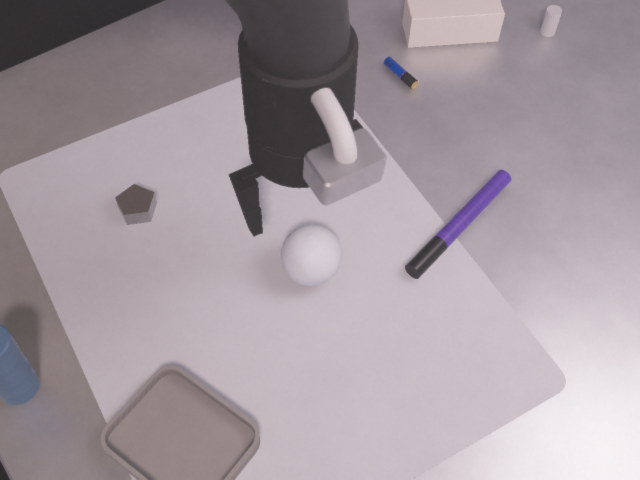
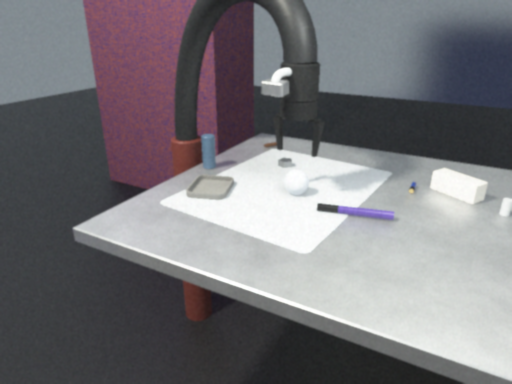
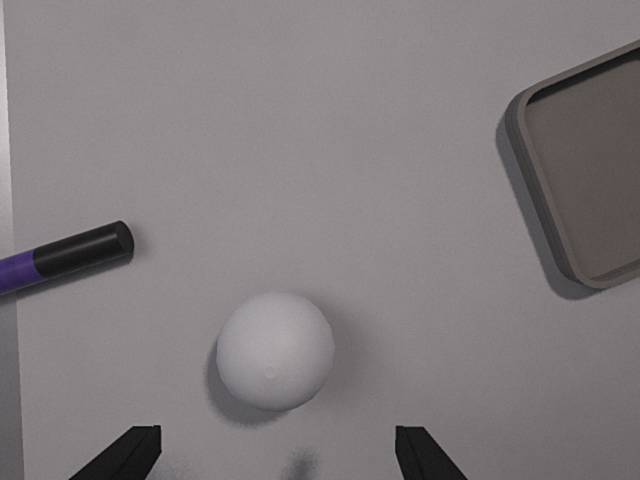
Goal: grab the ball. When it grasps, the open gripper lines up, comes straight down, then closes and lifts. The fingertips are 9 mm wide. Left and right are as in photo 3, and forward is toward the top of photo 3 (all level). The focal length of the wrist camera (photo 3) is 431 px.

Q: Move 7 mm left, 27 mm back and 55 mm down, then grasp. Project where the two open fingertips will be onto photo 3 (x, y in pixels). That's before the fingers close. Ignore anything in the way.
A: (192, 428) and (355, 428)

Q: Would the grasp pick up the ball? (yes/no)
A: no

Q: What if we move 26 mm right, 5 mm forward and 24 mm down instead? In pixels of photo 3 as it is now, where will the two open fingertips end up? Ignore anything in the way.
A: (256, 388) and (453, 389)

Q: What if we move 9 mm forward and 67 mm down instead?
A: (212, 338) and (367, 339)

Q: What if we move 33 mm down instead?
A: (192, 391) and (378, 391)

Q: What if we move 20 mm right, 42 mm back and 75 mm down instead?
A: (259, 436) and (404, 436)
